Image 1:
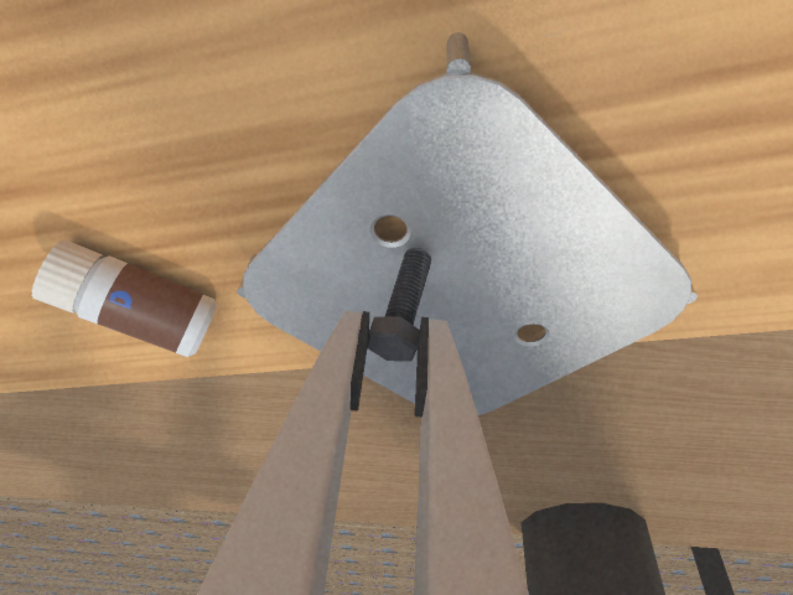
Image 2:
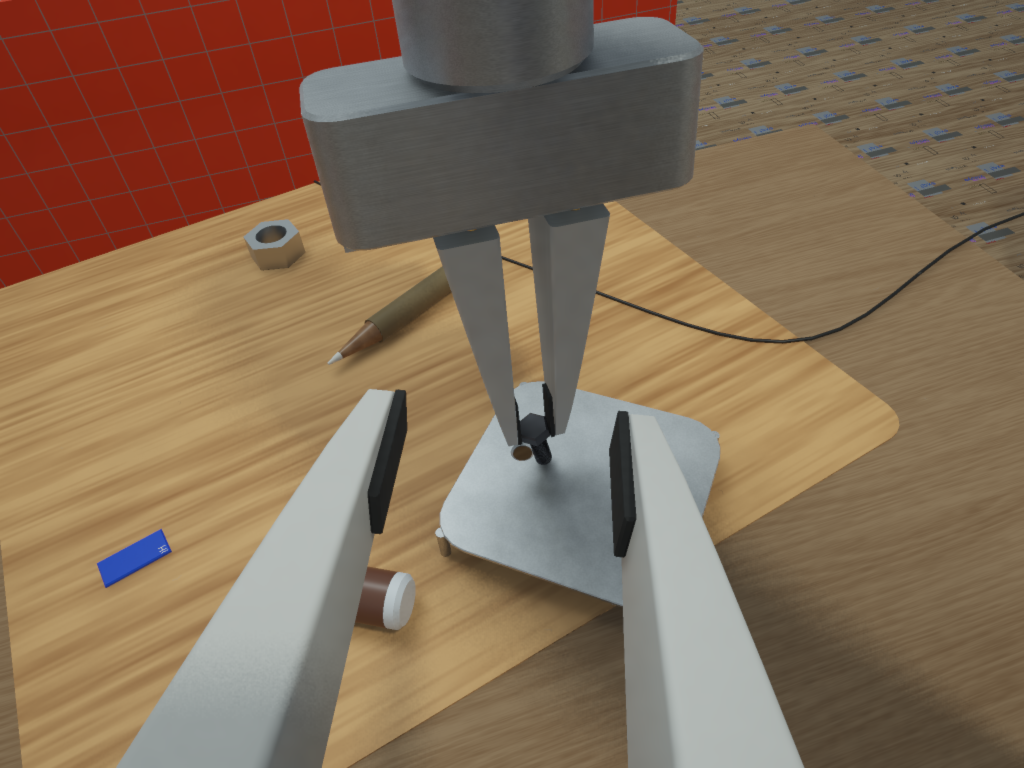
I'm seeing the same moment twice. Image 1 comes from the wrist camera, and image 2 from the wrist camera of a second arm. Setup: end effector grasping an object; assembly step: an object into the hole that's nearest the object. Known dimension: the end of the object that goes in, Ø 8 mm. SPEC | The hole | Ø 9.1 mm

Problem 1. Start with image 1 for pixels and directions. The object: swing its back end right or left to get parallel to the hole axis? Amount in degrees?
right, 10 degrees

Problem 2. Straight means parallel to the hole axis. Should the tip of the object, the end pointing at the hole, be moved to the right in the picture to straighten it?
No

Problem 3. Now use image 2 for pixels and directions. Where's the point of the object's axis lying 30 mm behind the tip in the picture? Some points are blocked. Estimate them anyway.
(532, 426)

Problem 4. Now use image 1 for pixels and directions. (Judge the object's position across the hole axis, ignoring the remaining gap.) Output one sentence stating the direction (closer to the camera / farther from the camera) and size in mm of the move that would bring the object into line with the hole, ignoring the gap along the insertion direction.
Move it 7.2 mm closer to the camera.

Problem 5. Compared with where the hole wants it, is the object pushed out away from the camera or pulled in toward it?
Pushed out

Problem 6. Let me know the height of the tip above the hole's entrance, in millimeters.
1.0 mm

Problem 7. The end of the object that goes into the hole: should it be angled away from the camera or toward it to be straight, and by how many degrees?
Away from the camera, 10°

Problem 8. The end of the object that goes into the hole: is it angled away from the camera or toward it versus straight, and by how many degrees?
Toward the camera, 10°

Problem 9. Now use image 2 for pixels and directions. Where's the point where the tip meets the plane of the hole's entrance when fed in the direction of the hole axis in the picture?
(543, 459)

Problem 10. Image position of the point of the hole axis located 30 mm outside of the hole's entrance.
(518, 408)

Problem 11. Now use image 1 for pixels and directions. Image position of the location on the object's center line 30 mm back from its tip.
(391, 346)

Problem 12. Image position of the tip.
(418, 256)

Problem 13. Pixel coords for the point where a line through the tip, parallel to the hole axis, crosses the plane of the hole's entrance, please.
(418, 254)

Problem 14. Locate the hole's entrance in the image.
(390, 231)

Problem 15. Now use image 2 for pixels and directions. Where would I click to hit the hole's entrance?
(522, 451)

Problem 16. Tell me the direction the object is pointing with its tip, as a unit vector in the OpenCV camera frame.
[0.19, 0.52, 0.83]

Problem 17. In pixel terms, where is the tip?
(543, 457)

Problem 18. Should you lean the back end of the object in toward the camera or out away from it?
away
